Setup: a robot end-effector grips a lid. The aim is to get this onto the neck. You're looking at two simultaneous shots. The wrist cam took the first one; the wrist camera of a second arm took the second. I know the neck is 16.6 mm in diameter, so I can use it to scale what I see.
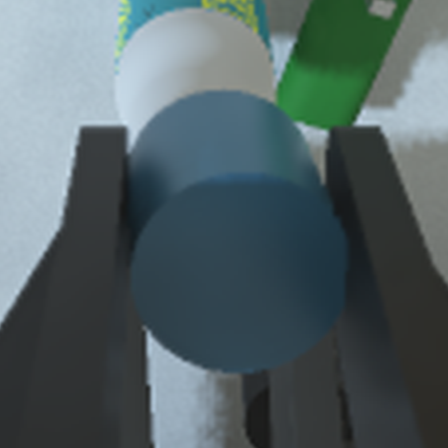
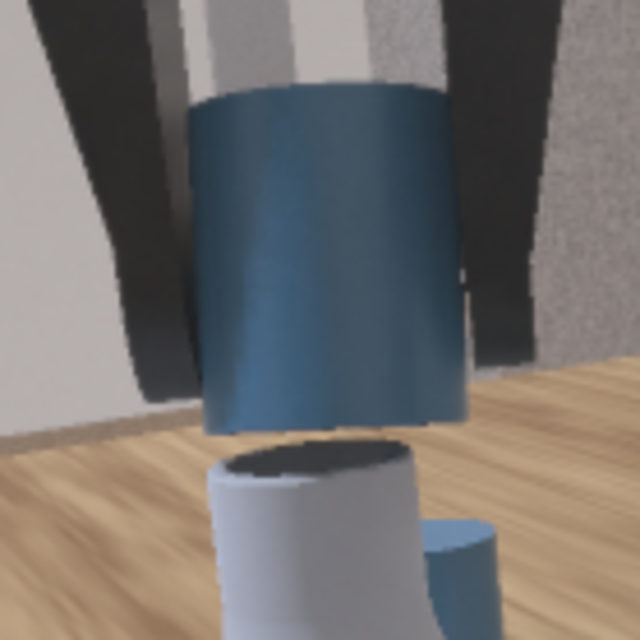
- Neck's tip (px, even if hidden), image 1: (198, 174)
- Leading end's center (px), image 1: (219, 177)
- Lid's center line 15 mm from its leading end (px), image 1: (231, 232)
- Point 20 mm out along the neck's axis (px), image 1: (202, 278)
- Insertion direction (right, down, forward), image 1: [-0.01, -0.44, 0.90]
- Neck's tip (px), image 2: (309, 458)
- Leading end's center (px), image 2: (336, 429)
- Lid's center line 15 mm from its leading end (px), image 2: (327, 236)
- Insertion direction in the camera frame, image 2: [0.11, 0.96, 0.25]
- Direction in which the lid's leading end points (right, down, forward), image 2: [0.05, 0.99, 0.09]
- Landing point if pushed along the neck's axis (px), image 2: (339, 453)
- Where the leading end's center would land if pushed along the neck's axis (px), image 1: (218, 168)

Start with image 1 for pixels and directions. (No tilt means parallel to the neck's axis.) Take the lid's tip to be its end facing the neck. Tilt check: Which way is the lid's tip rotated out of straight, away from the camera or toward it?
The tip is rotated 10° away from the camera.

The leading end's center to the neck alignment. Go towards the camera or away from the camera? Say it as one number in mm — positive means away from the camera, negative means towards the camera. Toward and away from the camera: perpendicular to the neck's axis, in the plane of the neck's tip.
1

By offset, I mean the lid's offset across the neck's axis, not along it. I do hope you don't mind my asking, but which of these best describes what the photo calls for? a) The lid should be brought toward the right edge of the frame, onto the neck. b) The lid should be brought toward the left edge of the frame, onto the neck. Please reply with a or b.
b

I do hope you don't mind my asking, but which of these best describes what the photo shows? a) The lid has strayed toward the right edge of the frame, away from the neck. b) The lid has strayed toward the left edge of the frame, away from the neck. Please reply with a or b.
a

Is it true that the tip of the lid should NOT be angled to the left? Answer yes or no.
yes

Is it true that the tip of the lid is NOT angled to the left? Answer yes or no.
no

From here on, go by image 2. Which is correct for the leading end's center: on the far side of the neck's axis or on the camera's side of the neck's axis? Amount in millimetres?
1 mm to the far side

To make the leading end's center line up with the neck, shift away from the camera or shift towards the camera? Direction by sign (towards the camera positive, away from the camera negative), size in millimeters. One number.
1
